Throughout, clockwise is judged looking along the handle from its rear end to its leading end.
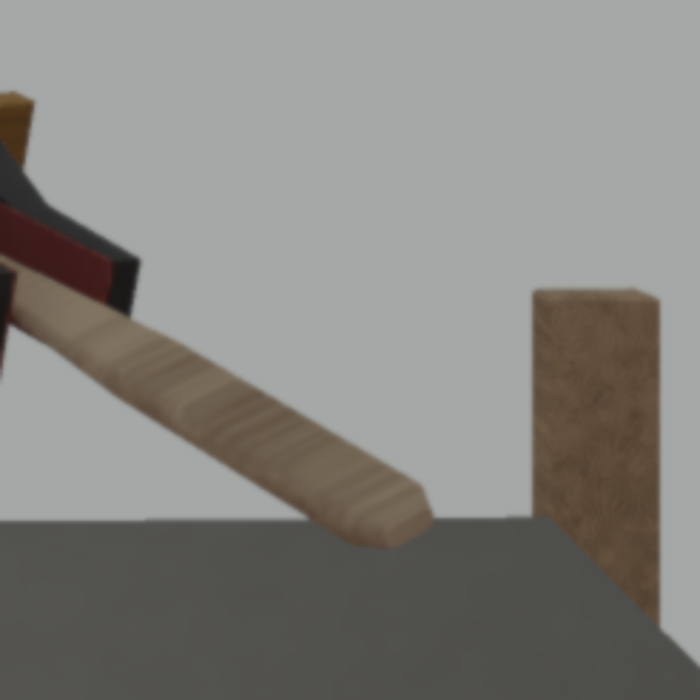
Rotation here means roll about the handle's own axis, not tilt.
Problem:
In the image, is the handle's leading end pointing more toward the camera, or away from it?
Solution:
Toward
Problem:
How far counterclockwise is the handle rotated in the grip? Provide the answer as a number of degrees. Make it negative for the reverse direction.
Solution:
-20
